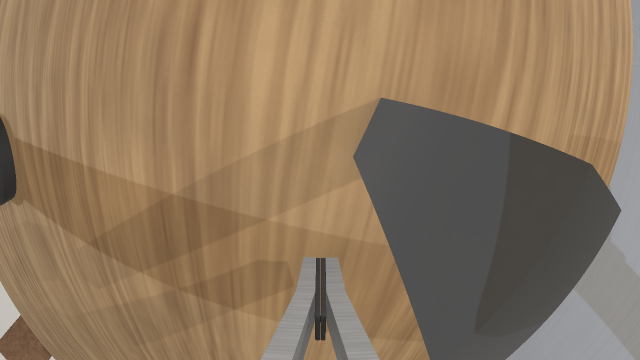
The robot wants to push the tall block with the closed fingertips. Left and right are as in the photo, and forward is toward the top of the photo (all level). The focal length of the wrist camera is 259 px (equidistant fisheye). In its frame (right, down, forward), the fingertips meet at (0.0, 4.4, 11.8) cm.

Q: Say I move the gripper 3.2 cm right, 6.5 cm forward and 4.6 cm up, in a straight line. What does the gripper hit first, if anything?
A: The tall block

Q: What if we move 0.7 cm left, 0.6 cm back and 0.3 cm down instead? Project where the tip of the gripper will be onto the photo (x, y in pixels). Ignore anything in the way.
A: (305, 277)

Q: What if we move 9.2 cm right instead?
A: (487, 259)
